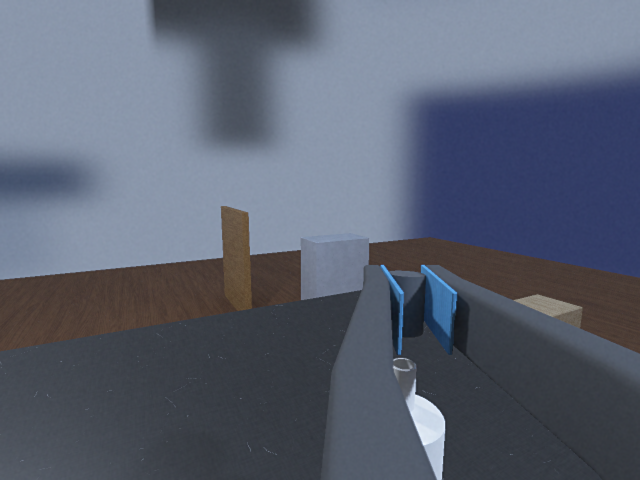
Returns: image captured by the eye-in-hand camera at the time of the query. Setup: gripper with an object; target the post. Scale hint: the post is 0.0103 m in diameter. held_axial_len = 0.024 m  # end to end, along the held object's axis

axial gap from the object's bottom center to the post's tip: 12.5 mm
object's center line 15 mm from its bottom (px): (405, 295)
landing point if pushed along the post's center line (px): (402, 359)
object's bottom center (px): (403, 331)
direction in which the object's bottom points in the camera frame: [-0.03, 1.00, 0.06]
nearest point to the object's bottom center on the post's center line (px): (404, 335)
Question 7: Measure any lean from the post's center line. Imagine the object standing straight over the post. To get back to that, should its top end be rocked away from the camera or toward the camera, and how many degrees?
Toward the camera, 6.2 degrees.
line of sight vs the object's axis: 72.8°
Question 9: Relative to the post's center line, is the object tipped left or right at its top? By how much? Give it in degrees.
0.3° right
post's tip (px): (403, 364)
